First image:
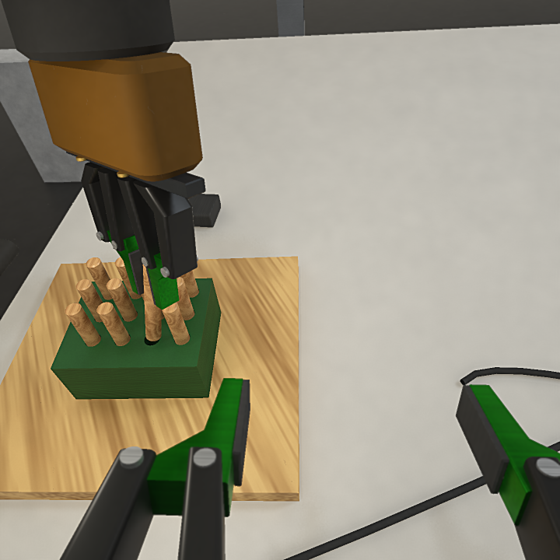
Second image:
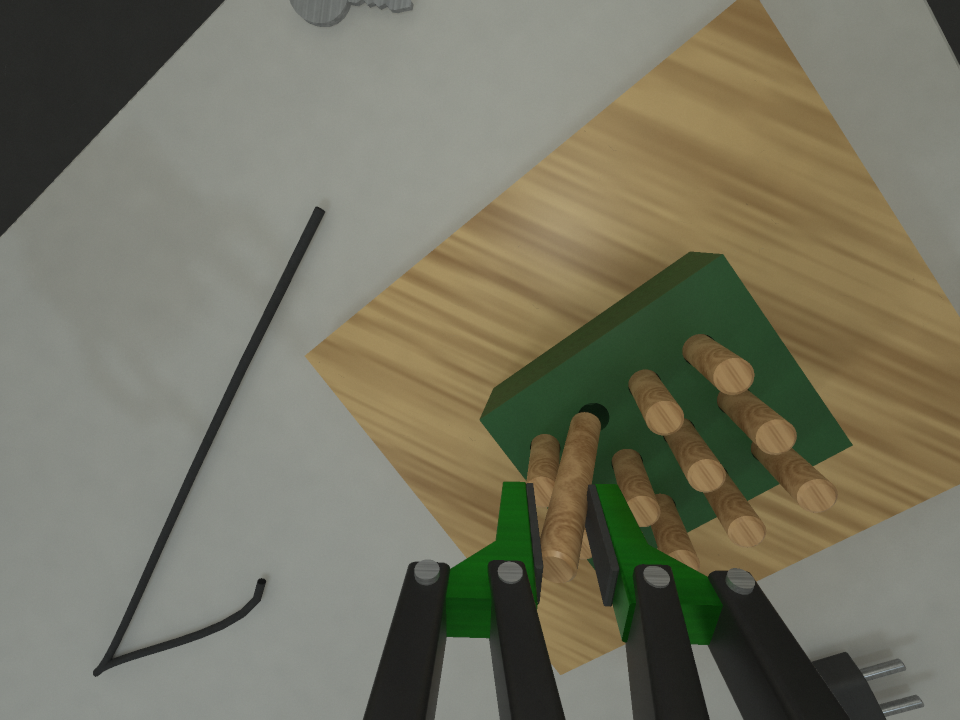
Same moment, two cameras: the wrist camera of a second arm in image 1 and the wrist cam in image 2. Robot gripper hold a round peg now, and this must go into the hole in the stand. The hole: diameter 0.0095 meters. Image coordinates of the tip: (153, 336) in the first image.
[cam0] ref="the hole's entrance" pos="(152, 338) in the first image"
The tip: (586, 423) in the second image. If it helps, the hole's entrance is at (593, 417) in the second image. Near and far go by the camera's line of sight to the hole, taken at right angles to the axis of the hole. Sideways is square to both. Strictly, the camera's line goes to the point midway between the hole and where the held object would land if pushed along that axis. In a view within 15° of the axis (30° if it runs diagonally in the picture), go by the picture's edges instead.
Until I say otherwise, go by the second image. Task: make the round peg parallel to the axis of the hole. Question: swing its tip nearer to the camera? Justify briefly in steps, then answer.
Tip at (586, 423)
50 mm back along its center line: (560, 545)
If it were straight, that would be at (598, 508)
The difference has a component of 37.1 px further from the camera
At about 4.32 px/mm, that's 37.1 / 4.32 = 8.6 mm
Its back end leans asin(8.6 / 50) = 10° that way, so its tip points nearer to the camera
So: no
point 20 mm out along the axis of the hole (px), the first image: (142, 318)
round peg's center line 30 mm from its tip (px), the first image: (152, 300)
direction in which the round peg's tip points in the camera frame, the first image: [-0.18, 0.72, 0.68]
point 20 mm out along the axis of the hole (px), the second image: (598, 442)
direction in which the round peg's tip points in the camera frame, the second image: [0.30, -0.43, 0.85]
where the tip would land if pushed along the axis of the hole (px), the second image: (585, 419)
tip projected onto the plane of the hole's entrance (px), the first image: (155, 340)
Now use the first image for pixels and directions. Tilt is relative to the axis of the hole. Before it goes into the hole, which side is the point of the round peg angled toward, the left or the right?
It's angled toward the left.
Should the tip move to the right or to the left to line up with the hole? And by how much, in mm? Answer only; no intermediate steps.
left, 1.4 mm
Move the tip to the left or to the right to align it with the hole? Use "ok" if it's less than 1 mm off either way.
left
